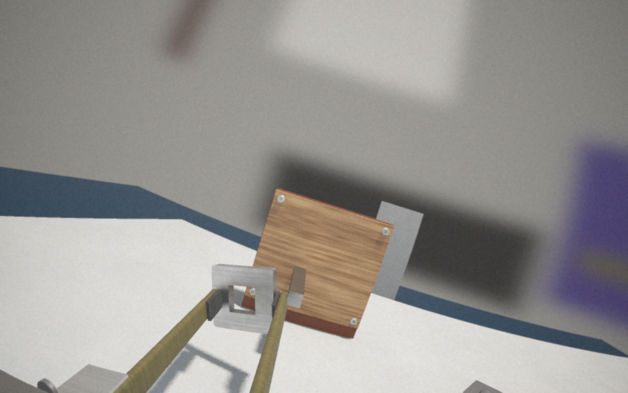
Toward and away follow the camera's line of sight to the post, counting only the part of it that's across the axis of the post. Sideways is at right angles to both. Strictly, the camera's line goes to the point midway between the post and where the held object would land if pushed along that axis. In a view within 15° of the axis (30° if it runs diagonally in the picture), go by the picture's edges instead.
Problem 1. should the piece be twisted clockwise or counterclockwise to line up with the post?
clockwise
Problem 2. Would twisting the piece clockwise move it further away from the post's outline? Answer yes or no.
No
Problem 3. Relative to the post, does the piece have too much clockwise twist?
No.
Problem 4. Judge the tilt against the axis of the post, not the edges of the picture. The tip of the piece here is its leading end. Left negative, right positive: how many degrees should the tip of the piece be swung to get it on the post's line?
-12°
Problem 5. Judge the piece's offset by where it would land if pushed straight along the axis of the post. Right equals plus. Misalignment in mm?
-24 mm
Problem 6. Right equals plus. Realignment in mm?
24 mm
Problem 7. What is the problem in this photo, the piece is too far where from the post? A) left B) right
A
